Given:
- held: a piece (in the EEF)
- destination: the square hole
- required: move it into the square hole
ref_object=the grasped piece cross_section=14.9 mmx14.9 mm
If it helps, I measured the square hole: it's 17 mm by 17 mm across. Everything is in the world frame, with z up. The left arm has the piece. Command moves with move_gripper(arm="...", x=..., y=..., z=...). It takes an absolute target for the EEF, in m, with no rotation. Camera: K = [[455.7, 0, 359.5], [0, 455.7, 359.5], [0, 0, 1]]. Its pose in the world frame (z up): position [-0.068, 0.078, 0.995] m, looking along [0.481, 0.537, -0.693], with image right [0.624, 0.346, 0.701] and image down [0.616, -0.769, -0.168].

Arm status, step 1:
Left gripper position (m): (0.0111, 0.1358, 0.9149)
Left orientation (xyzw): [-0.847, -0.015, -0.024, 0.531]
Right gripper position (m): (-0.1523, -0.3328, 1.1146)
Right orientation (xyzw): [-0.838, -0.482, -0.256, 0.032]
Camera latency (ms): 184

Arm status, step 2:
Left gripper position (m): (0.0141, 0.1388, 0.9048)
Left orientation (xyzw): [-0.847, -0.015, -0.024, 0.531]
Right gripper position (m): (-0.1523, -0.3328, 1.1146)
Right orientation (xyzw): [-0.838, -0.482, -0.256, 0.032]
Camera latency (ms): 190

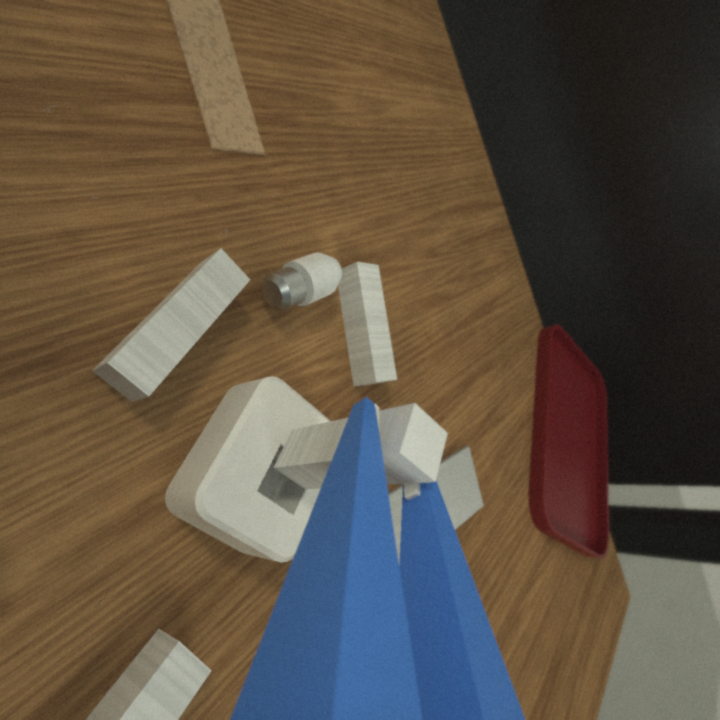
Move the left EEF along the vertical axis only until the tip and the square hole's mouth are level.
move_gripper(arm="left", x=0.0141, y=0.1388, z=0.9039)
